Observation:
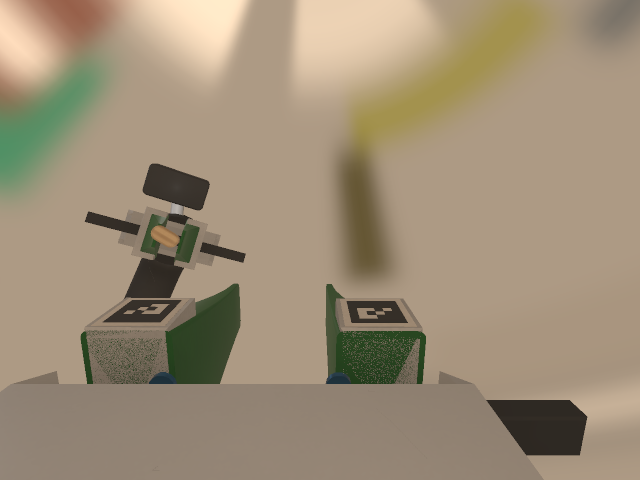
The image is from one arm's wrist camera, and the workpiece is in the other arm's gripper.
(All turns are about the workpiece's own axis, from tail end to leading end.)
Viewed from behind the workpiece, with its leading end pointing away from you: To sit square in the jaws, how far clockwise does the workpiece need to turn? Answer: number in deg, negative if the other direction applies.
16.6
